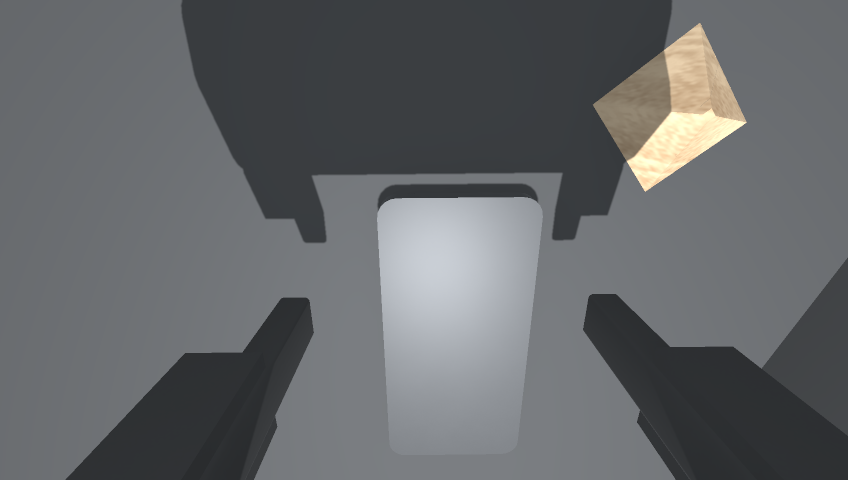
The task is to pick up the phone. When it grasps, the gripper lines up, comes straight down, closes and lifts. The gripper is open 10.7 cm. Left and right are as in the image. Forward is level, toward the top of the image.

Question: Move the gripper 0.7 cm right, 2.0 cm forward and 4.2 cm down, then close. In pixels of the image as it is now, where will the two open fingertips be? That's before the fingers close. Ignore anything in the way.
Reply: (347, 230) and (568, 228)

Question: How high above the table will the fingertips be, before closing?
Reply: 0.6 cm

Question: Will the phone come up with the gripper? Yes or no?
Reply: Yes

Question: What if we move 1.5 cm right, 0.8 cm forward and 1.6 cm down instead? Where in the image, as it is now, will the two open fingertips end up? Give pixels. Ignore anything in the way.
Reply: (356, 279) and (607, 276)

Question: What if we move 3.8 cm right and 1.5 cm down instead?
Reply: (410, 295) and (657, 292)

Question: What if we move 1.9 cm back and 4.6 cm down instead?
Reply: (340, 299) and (542, 296)

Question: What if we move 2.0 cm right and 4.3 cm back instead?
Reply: (370, 399) and (615, 396)
